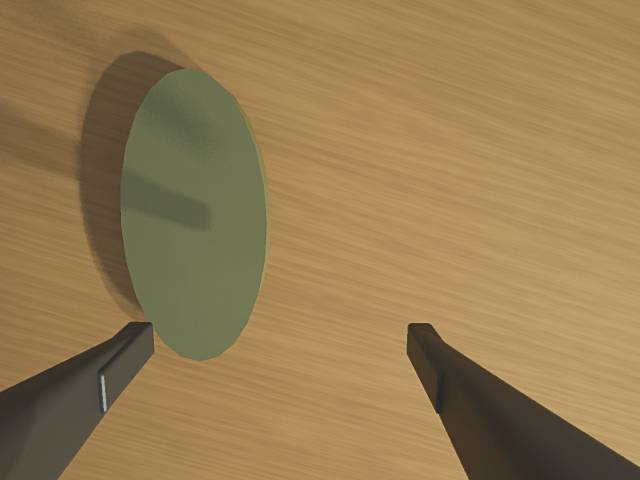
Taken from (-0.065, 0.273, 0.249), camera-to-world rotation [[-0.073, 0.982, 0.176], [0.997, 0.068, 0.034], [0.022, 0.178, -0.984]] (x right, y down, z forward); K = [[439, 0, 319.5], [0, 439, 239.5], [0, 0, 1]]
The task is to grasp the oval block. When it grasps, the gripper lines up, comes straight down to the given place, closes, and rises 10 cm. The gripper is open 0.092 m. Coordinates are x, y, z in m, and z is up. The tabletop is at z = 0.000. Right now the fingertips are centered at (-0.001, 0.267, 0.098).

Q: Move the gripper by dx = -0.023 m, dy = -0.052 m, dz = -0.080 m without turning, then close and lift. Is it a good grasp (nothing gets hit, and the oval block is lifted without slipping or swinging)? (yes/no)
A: yes
